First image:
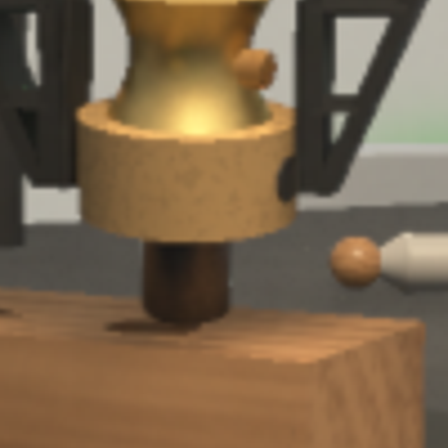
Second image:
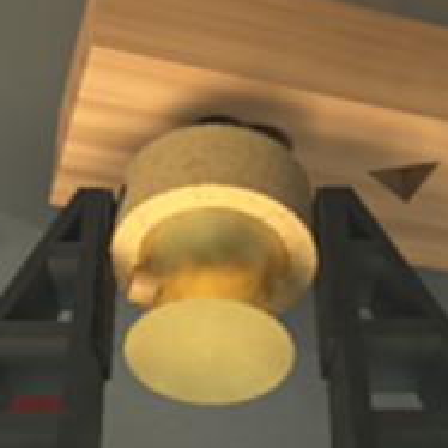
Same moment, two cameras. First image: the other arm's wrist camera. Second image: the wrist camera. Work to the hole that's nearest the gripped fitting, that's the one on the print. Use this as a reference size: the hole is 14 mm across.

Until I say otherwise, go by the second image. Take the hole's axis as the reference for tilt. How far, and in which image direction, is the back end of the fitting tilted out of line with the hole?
2° to the left

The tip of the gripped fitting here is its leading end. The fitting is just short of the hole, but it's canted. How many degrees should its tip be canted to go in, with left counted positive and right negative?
+2°

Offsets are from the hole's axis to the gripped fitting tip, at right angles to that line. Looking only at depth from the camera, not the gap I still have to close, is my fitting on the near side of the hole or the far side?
It's on the near side.

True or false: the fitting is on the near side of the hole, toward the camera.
True

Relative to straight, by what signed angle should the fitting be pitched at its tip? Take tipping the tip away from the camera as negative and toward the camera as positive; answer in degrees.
+12°

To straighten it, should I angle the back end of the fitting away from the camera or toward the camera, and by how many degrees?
Away from the camera, 12 degrees

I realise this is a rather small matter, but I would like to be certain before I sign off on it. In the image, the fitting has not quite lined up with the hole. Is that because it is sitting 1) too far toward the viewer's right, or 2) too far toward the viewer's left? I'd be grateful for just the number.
2
